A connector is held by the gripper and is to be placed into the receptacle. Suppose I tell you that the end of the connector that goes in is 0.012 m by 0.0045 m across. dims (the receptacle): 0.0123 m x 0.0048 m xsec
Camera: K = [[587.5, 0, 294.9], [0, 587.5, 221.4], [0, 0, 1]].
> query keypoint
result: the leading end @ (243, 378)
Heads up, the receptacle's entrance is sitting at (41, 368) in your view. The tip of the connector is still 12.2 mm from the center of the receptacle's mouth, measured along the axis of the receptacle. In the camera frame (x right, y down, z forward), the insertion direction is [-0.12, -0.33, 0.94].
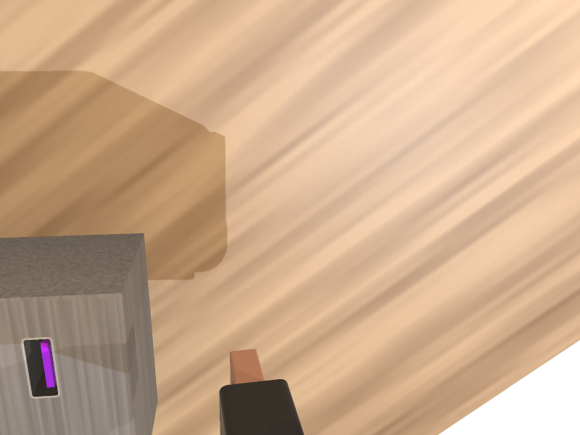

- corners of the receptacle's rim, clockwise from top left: (23, 340), (50, 338), (58, 395), (32, 396)
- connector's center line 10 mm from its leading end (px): (251, 417)
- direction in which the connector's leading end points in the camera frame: [-0.21, -0.37, 0.91]
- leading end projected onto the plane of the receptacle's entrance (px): (241, 342)
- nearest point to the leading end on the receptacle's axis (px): (20, 409)
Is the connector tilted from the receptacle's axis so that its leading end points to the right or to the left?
left
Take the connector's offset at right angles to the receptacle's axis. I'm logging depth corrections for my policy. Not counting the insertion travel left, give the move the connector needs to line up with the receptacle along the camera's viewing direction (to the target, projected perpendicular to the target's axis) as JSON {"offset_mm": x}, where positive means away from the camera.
{"offset_mm": 13.3}
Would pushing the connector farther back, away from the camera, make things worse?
No
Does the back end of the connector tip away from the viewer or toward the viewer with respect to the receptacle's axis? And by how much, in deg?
1.1° away
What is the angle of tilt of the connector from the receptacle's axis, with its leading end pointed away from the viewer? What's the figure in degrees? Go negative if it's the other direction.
-1.1
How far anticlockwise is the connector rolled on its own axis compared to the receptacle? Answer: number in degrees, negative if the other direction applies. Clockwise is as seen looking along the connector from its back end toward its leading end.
-0.6
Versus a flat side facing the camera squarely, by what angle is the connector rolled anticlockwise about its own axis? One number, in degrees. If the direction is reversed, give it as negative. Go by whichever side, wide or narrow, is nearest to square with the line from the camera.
-9.6
